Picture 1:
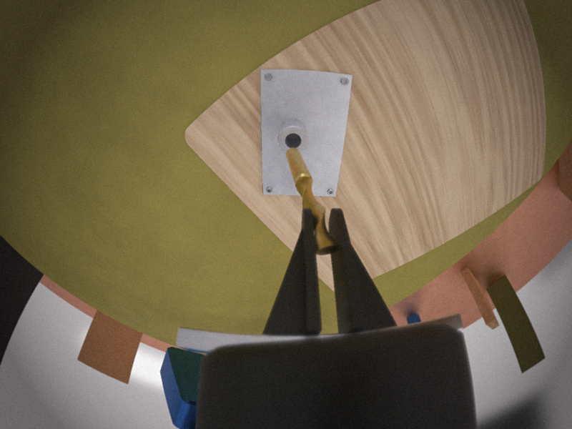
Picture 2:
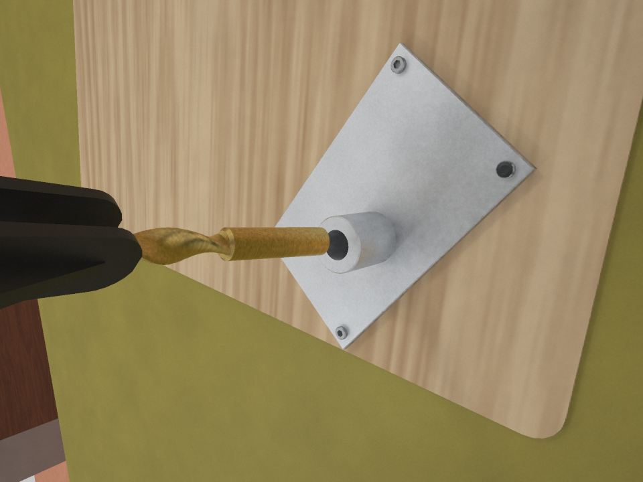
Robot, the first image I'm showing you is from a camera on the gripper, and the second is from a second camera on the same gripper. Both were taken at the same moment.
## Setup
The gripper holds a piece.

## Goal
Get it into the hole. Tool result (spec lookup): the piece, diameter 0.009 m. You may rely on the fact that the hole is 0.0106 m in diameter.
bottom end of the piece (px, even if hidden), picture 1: (292, 153)
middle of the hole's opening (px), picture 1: (293, 140)
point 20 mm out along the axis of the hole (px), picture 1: (293, 152)
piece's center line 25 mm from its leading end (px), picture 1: (300, 172)
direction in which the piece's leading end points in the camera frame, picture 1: [-0.13, -0.62, 0.77]
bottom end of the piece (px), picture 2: (321, 241)
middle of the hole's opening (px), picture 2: (336, 245)
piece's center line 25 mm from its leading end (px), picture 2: (256, 243)
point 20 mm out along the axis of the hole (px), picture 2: (295, 253)
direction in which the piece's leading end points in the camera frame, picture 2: [0.72, -0.02, 0.69]
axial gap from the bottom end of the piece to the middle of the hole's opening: 11 mm
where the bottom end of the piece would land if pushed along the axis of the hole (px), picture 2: (343, 237)
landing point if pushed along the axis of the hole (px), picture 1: (292, 147)

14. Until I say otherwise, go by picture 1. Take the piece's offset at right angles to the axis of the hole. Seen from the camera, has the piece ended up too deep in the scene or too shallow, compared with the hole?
Too deep

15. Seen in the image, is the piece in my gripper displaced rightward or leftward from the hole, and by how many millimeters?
Leftward, 1 mm

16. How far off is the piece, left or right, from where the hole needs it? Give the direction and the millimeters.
1 mm left

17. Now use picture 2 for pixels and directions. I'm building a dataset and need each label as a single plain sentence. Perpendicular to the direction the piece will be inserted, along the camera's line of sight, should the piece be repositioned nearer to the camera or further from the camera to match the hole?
It should be repositioned further from the camera.

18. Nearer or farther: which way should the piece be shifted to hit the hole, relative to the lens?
Farther
